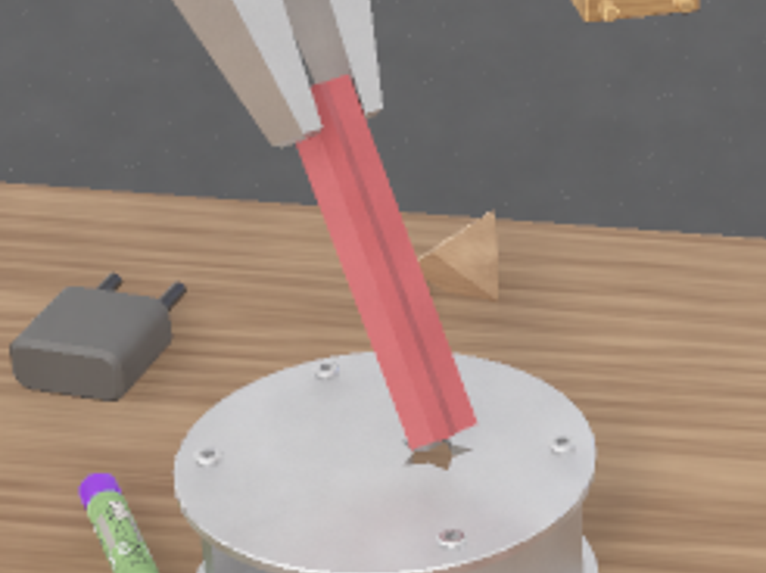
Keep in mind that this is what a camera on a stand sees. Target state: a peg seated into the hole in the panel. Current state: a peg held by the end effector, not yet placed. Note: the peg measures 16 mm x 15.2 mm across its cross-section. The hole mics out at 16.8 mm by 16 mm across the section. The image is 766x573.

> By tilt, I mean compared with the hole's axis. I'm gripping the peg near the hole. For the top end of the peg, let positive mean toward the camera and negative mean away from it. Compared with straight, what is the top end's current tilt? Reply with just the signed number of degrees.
-26

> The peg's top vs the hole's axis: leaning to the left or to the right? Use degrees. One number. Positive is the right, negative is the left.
-17

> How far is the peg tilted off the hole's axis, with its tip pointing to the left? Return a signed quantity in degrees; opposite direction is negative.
-17

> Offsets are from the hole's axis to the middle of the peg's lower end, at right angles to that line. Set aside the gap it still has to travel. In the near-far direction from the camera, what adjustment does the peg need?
Move it farther from the camera.

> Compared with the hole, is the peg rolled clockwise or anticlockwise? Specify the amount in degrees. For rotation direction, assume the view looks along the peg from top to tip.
0°

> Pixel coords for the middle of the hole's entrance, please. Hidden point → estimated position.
[434, 451]

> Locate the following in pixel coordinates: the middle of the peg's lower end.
[442, 436]

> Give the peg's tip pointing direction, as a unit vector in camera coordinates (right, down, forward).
[0.33, 0.93, 0.17]

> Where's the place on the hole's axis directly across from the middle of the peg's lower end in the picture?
[431, 410]

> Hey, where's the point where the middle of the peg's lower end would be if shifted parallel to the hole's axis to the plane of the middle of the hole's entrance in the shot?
[444, 478]

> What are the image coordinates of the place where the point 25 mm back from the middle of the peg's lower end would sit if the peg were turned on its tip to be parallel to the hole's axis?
[435, 337]
